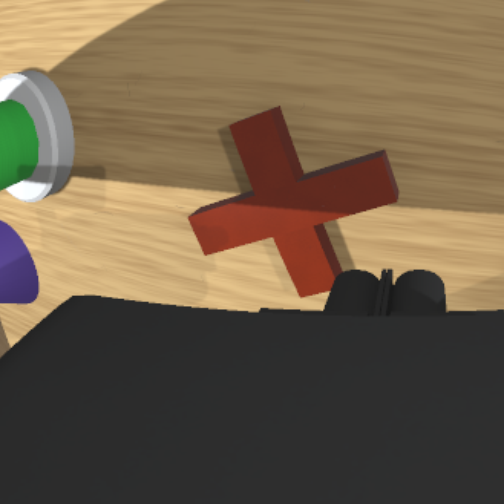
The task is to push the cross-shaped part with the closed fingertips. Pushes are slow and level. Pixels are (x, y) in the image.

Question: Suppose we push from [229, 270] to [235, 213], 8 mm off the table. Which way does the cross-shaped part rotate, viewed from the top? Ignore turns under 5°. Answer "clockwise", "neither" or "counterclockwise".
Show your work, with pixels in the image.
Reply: In the image, it goes mostly up.
The center of mass is at [288, 205].
The push's line passes left of the center of mass.
Pushing up, left of the center of mass, turns it clockwise.
Answer: clockwise
